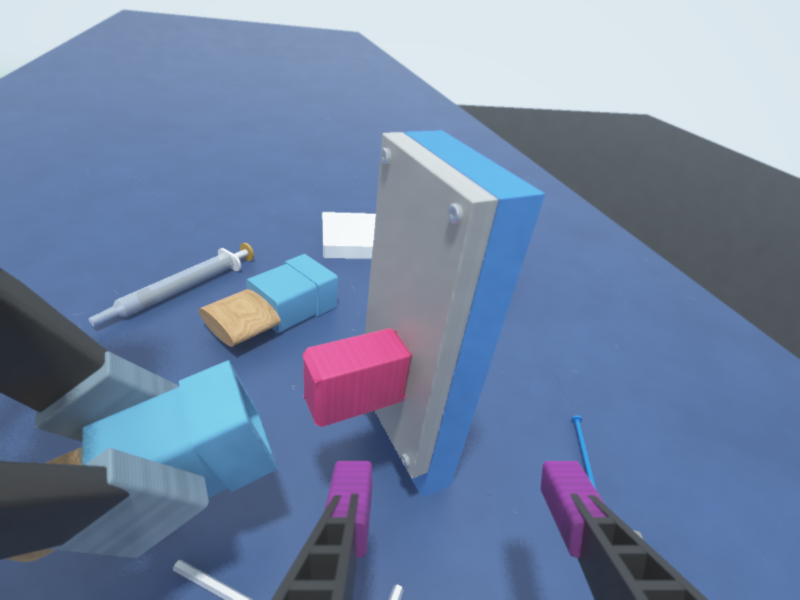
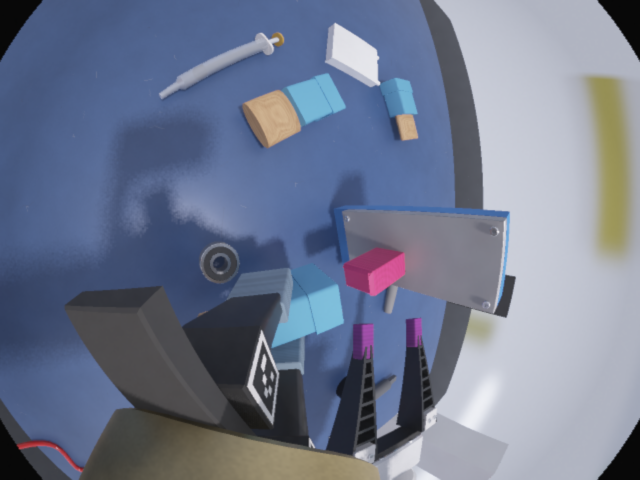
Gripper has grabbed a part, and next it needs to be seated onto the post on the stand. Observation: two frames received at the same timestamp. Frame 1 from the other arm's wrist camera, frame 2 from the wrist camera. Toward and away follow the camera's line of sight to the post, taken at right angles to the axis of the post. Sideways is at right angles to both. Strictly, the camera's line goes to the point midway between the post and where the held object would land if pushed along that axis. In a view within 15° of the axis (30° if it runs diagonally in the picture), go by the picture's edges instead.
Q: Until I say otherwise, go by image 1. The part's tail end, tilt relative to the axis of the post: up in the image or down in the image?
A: Down
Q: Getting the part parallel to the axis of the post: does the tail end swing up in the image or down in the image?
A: Up
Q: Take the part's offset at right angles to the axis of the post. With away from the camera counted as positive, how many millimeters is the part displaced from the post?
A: 4 mm
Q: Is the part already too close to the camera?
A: No
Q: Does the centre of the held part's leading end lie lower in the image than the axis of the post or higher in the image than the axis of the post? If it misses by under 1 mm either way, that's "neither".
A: Lower
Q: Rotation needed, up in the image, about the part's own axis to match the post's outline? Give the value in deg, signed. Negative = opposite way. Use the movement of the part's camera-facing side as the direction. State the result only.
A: 3
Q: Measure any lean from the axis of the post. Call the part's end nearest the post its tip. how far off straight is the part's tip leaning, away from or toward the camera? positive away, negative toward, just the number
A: -10°
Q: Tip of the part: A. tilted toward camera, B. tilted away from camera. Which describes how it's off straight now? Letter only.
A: A
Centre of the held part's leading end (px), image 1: [254, 415]
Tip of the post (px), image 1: [308, 389]
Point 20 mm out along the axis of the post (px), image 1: [247, 406]
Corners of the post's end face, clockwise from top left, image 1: [302, 352], [315, 381], [315, 426], [303, 397]
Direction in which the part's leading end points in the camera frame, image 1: [0.88, -0.38, 0.28]
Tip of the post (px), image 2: [356, 280]
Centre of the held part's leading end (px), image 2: [327, 291]
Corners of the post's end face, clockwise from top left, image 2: [342, 266], [369, 274], [371, 295], [345, 285]
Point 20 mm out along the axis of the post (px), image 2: [330, 295]
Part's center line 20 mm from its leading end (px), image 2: [293, 303]
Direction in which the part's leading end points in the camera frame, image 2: [0.90, -0.27, 0.33]
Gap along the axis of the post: 18 mm
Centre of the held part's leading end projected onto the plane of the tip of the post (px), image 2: [350, 278]
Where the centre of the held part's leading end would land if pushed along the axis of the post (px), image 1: [309, 399]
